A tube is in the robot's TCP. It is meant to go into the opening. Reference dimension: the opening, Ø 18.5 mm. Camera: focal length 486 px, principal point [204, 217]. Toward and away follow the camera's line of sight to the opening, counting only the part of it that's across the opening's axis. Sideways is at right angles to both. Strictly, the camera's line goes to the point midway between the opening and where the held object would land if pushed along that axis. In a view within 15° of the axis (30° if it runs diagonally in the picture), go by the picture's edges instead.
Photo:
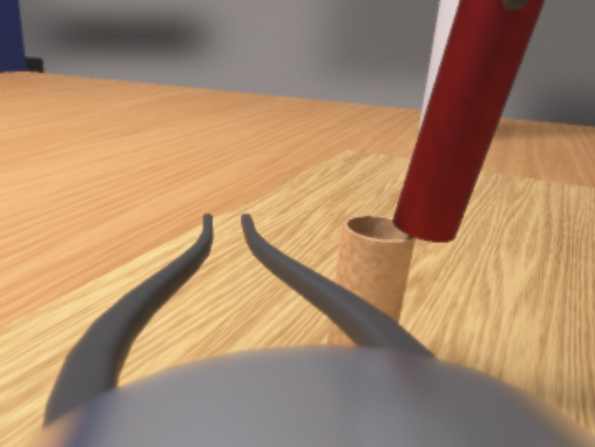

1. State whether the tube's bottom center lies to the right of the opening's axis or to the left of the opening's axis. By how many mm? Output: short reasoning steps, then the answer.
Bottom at [423, 227], opening at [378, 227]
Gap along the axis ≈ 2.4 mm
Pushed straight in, it lands at [421, 235]
Its miss has a component of 43.9 px to the right
Scale that way ≈ 3.61 px/mm
Offset = 43.9 / 3.61 = 12.2 mm
=> 12.2 mm right
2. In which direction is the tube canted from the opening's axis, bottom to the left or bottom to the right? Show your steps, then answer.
Bottom at [423, 227]
50 mm back along its center line: [484, 48]
If it were straight, that would be at [459, 46]
The difference has a component of 24.4 px to the right
At about 4.48 px/mm, that's 24.4 / 4.48 = 5.4 mm
Its upper end leans asin(5.4 / 50) = 6° that way, so its bottom points to the left
=> left
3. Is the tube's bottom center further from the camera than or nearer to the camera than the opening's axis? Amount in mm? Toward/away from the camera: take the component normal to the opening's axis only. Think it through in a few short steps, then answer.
Bottom at [423, 227], opening at [378, 227]
Gap along the axis ≈ 2.4 mm
Pushed straight in, it lands at [421, 235]
Its miss has a component of 0.7 px nearer to the camera
Scale that way ≈ 1.21 px/mm
Offset = 0.7 / 1.21 = 0.6 mm
=> 0.6 mm nearer
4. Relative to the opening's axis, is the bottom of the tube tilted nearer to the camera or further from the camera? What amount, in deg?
3 degrees further
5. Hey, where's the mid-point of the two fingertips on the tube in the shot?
[495, 10]
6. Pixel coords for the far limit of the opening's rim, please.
[381, 217]
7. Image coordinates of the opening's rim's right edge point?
[411, 232]
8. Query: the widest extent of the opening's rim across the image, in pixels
64
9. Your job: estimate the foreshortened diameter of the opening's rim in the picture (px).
22
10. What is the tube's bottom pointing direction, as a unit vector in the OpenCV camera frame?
[-0.10, 0.89, 0.45]
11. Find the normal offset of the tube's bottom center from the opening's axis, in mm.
12.2
